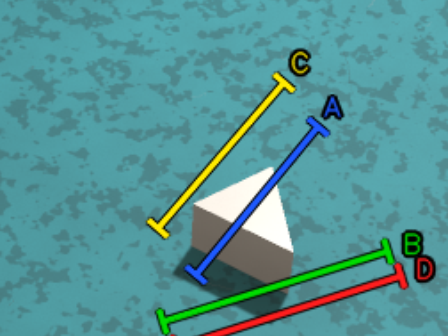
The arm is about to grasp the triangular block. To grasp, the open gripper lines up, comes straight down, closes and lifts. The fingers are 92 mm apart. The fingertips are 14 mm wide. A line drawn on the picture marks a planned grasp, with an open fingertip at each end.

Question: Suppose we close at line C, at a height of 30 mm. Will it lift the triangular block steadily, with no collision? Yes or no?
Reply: No
